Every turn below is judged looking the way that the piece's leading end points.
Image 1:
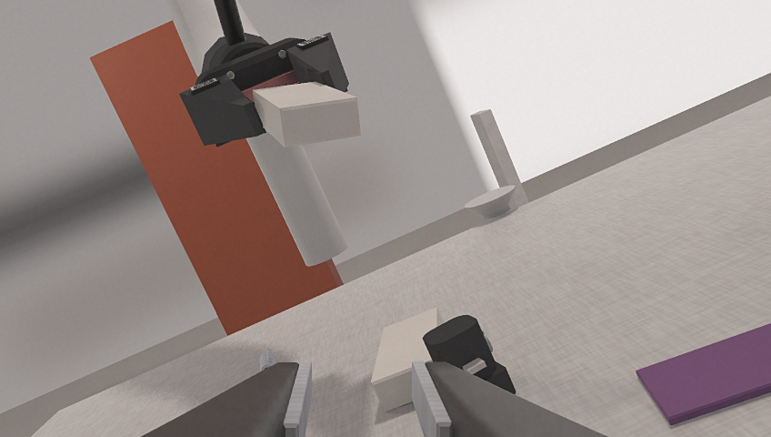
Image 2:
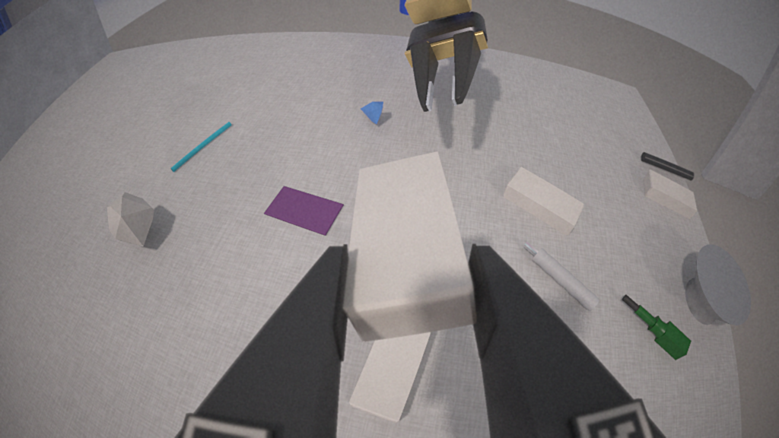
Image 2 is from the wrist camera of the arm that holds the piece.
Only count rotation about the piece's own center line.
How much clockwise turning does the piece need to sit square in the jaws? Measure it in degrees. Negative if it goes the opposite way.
15
